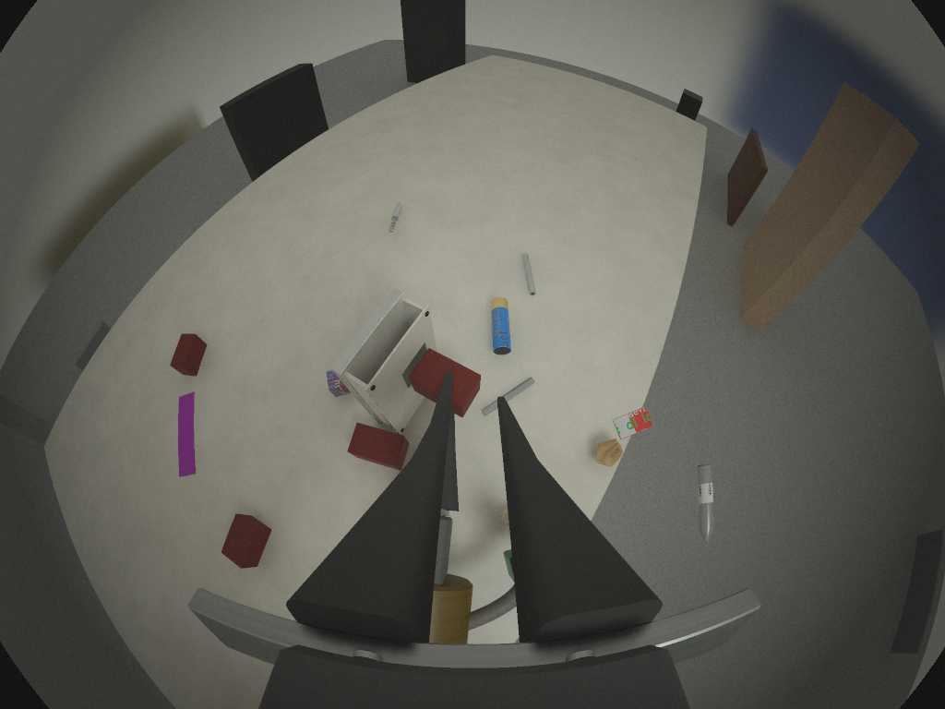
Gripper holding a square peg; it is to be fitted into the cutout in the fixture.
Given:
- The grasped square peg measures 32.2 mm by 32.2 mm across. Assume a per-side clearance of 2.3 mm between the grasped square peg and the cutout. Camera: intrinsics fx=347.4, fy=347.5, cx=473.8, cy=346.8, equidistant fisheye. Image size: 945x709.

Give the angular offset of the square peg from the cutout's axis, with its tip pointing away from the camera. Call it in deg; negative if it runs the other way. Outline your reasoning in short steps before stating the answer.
If it were straight, the square peg would be seen about 71° from end-on
It's seen about 71° from end-on
Its rear end leans 71 - 71 = 0°
Answer: 0

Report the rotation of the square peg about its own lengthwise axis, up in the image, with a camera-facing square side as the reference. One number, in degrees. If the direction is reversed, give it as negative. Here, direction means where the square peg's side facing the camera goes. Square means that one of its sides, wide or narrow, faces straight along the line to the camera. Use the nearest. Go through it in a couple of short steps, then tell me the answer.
Across its tip, its midline runs from [411, 383] to [429, 356]
Square to the camera, that would run from [412, 384] to [429, 354]
So it's rolled about 18° up in the image
Answer: 18
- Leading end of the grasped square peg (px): [420, 369]
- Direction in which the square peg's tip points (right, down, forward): [-0.87, -0.44, 0.22]
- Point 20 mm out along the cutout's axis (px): [435, 376]

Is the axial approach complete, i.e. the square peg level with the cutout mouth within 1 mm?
No
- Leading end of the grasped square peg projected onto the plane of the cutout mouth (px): [415, 367]
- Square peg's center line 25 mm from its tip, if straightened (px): [444, 382]
